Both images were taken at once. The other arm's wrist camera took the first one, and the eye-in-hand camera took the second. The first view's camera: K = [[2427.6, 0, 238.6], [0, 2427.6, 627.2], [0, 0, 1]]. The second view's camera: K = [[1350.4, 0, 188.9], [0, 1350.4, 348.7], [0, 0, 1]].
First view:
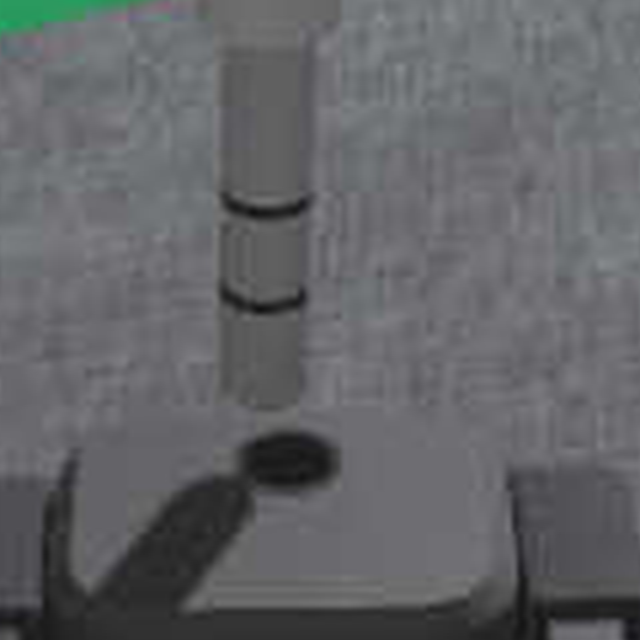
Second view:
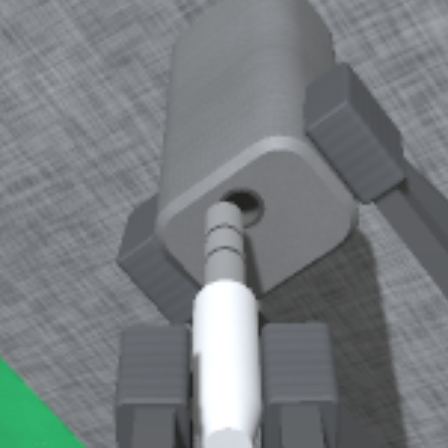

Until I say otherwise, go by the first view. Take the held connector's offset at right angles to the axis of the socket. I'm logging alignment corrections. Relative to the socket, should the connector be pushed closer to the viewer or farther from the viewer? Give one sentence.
It should be pushed closer to the viewer.
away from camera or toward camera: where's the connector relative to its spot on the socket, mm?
away from camera, 2.6 mm
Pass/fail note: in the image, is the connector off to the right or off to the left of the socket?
Off to the left
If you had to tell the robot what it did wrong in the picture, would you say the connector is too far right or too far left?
I'd say it's too far left.
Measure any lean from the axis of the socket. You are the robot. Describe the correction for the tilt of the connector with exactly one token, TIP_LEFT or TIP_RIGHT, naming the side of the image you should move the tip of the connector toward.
TIP_RIGHT
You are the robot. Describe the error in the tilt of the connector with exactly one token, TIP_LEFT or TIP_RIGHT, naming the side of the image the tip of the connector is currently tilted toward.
TIP_LEFT
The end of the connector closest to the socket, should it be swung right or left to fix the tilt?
It should be swung right.
